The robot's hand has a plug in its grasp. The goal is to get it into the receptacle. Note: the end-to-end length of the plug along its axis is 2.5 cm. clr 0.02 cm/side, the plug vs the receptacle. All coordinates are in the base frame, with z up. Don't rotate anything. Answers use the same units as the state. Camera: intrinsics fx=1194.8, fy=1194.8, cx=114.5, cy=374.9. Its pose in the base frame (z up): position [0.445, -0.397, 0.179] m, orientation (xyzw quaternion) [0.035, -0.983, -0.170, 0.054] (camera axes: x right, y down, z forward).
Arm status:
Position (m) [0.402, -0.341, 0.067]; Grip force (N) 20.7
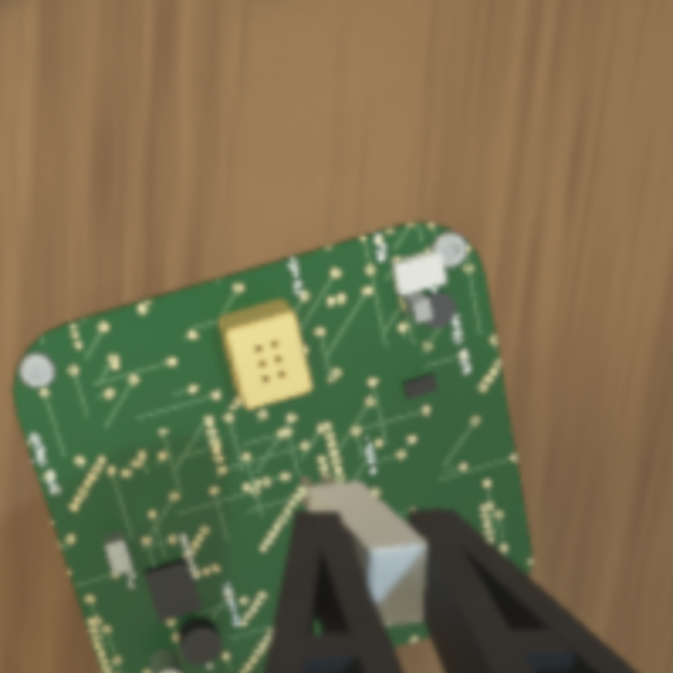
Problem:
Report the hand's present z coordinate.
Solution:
0.067 m
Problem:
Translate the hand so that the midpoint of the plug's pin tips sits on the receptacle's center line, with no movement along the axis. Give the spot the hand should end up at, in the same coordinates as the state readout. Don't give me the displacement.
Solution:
[0.398, -0.344, 0.067]
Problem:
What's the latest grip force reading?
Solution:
20.7 N
